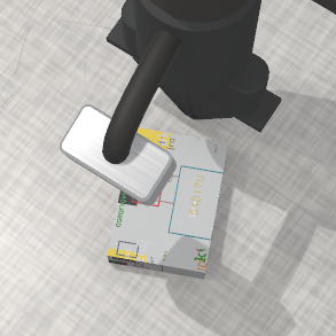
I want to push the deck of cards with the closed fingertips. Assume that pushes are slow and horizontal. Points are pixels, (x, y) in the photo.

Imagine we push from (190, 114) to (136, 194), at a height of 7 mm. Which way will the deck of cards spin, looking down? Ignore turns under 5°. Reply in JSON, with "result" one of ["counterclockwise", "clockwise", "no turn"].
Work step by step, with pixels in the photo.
In the photo, it goes mostly down.
The center of mass is at (168, 202).
The push's line passes left of the center of mass.
Pushing down, left of the center of mass, turns it counterclockwise.
Answer: {"result": "counterclockwise"}
